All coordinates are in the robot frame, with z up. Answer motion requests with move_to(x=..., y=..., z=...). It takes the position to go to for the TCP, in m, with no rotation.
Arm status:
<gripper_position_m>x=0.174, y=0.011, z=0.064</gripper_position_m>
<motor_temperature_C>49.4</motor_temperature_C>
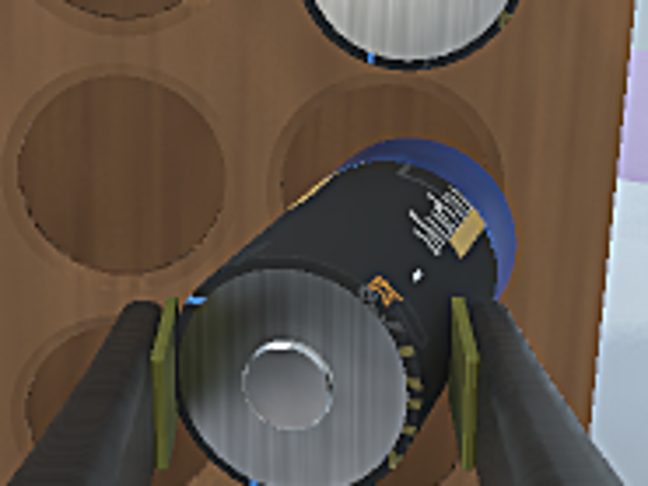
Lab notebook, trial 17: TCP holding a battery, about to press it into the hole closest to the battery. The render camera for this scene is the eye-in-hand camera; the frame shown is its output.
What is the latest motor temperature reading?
49.4 C
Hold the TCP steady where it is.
move_to(x=0.174, y=0.011, z=0.064)
